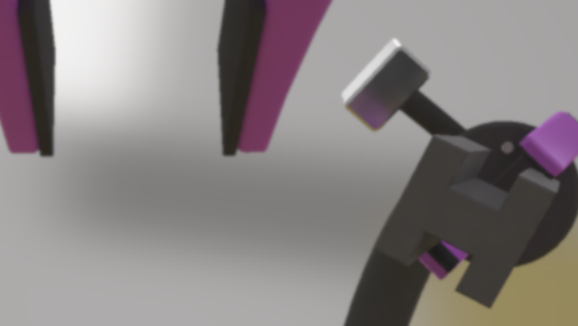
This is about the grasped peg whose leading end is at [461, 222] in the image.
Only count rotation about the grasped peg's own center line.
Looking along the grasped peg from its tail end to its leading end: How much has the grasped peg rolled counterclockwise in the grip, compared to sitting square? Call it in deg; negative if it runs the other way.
-18
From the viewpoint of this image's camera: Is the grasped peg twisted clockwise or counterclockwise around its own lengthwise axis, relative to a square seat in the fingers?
counterclockwise
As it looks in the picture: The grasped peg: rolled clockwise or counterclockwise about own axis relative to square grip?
counterclockwise
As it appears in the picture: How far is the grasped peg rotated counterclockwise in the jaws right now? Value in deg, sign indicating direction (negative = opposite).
18
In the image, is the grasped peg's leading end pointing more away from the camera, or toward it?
toward
